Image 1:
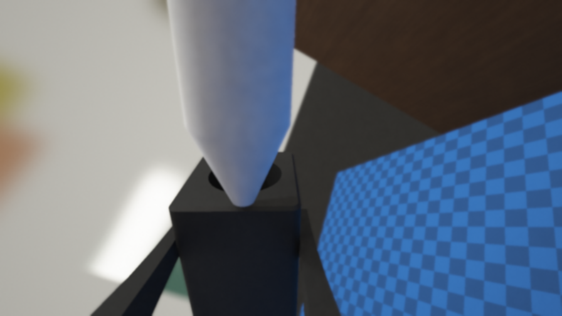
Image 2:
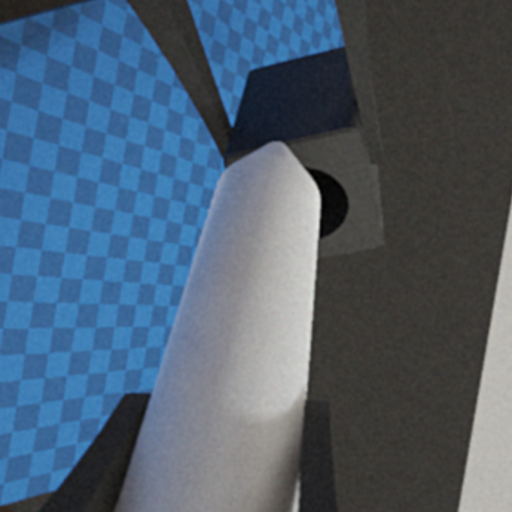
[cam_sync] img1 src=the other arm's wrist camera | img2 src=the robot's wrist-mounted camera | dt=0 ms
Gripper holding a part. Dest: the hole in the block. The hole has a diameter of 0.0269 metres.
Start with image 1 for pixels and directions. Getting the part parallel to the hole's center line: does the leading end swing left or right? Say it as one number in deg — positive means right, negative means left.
1
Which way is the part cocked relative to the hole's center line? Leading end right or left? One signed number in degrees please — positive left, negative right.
1
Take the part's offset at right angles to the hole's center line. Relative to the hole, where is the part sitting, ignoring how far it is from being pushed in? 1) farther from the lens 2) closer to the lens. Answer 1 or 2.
2
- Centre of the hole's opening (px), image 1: (245, 173)
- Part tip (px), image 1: (243, 200)
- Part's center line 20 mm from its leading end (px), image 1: (240, 134)
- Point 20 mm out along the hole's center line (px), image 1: (242, 121)
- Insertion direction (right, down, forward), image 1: [0.00, 0.91, 0.41]
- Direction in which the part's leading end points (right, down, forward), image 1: [-0.02, 0.92, 0.40]
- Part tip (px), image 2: (277, 151)
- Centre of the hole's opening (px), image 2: (304, 205)
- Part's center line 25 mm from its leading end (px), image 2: (266, 205)
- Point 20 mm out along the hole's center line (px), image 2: (301, 248)
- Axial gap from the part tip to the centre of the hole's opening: 2 mm
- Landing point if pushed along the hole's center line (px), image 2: (277, 147)
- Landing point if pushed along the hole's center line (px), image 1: (243, 206)
